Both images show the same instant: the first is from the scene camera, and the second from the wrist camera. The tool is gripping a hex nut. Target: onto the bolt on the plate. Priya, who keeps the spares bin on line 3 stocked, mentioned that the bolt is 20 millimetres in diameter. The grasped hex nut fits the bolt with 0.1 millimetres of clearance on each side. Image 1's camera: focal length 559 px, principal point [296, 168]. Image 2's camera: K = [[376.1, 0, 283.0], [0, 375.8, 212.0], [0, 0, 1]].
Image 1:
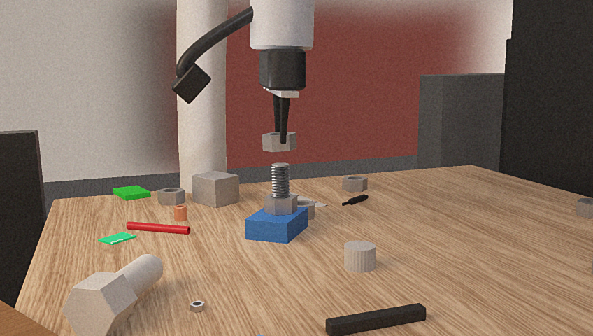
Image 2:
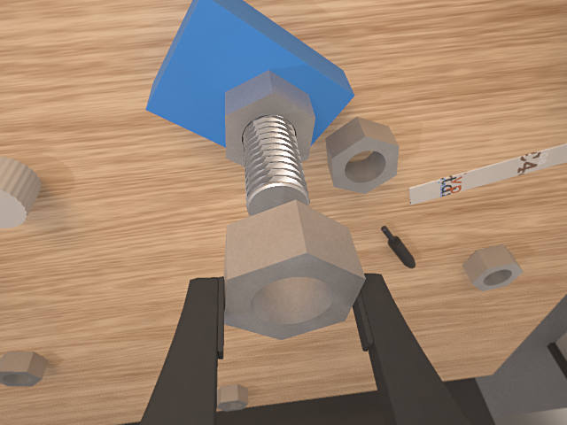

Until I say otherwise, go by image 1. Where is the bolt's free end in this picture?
[280, 164]
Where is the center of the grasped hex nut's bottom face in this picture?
[279, 149]
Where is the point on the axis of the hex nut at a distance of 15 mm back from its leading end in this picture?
[279, 135]
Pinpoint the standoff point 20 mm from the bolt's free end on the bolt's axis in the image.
[280, 145]
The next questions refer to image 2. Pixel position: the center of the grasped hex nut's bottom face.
[284, 249]
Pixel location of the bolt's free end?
[278, 207]
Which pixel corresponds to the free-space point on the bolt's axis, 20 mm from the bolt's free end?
[285, 260]
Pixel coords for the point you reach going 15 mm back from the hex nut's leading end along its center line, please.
[291, 295]
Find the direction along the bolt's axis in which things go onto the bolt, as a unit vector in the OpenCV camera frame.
[-0.10, -0.72, 0.69]
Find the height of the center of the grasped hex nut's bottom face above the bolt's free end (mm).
16.2 mm
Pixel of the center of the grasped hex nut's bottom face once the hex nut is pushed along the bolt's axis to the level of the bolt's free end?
[278, 207]
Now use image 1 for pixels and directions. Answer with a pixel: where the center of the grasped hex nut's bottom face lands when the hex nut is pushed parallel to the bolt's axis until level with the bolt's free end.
[280, 164]
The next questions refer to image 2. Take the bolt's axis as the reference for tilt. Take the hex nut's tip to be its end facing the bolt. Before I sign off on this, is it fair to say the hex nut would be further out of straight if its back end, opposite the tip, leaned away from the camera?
No
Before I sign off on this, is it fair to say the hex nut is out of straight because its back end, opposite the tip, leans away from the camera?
No
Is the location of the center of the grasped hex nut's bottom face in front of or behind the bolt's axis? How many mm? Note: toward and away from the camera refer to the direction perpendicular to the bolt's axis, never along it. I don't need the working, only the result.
In front, 0.1 mm
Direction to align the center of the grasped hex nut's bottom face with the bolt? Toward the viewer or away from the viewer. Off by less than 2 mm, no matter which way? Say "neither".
neither
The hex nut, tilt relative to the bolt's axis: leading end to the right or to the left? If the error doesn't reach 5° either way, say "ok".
ok
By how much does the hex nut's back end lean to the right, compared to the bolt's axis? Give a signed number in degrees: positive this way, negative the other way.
1
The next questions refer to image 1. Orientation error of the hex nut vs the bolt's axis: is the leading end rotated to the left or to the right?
Right
